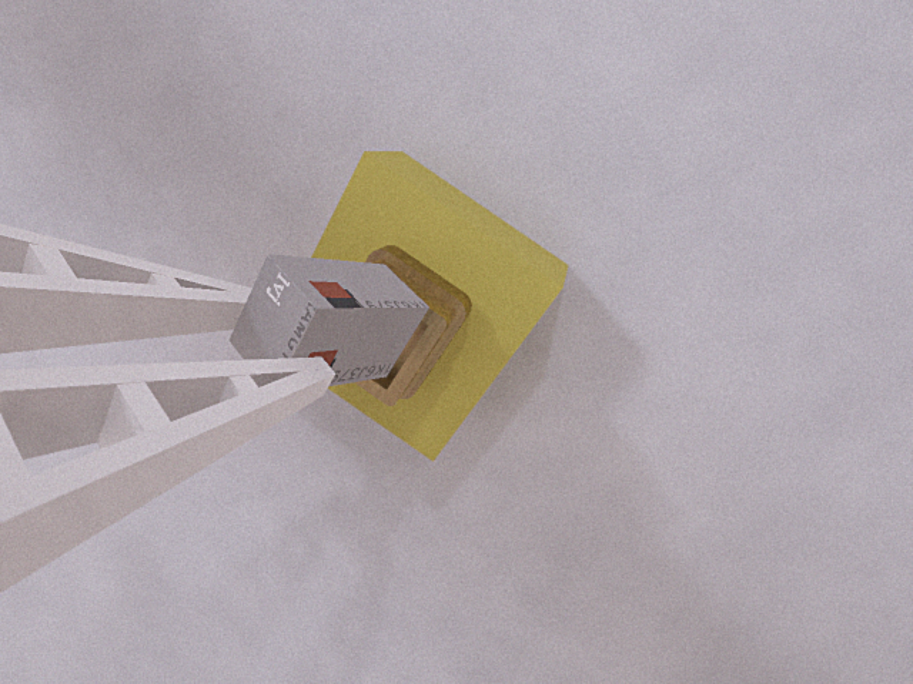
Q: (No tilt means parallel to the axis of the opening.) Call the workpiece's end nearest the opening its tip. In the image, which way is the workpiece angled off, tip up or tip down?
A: Tip down

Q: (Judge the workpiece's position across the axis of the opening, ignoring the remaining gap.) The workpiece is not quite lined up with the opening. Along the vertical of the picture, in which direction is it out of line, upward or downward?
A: Upward

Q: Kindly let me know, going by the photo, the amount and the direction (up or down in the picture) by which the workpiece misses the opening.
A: Up, 5.5 mm

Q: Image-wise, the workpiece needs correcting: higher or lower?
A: Lower

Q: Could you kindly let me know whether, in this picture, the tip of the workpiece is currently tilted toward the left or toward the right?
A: The tip is tilted toward the right.

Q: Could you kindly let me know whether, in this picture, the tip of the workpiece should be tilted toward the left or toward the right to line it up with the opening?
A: The tip should be tilted toward the left.

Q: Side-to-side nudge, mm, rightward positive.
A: -3.6 mm
